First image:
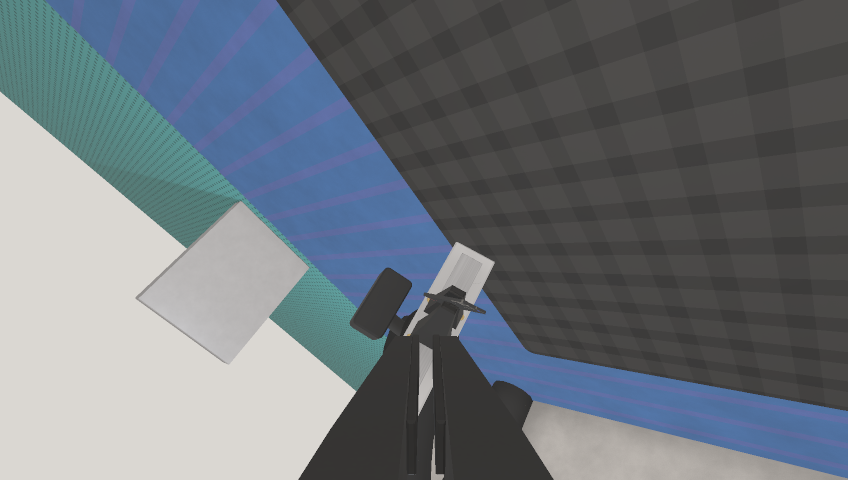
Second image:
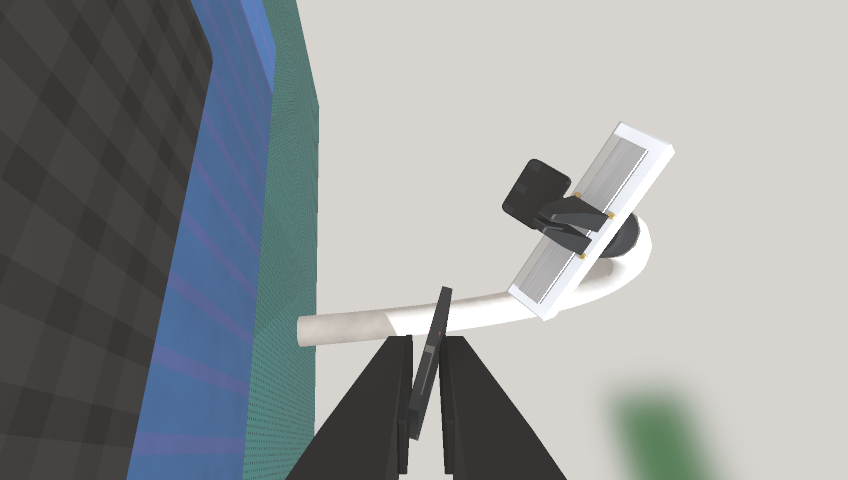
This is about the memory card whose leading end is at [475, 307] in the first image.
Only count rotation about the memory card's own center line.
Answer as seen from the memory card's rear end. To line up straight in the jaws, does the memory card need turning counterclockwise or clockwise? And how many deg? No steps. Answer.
16° counterclockwise
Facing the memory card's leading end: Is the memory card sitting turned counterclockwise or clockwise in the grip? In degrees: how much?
16° counterclockwise
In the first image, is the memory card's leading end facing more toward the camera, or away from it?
toward
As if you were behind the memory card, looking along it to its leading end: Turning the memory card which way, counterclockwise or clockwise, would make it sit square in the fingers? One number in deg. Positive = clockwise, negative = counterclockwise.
-16
